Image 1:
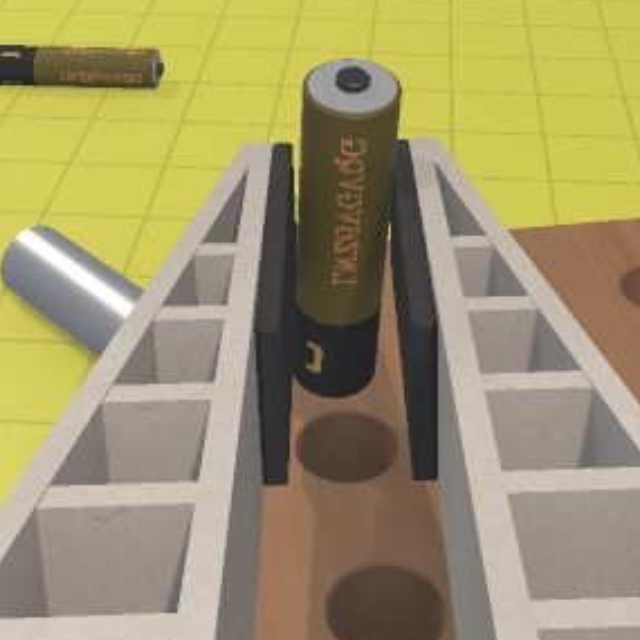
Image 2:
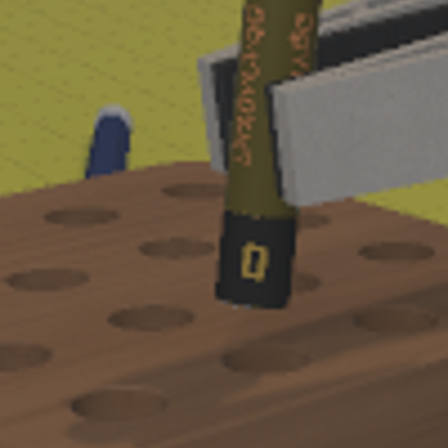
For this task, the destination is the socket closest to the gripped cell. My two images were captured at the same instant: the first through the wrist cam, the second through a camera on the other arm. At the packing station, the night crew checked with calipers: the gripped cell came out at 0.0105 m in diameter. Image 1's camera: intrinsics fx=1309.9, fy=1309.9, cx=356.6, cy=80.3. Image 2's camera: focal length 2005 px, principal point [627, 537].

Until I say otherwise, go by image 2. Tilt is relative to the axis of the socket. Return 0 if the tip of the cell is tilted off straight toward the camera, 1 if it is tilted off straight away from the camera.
0

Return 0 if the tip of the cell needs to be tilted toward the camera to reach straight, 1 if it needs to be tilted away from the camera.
1

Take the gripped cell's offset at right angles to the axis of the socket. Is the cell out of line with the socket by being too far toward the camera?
Yes

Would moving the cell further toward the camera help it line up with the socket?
No

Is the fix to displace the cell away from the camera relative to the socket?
Yes

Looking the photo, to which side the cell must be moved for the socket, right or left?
Right

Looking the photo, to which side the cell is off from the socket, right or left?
Left

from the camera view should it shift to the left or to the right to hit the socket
to the right

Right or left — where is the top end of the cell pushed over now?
It is pushed over to the right.
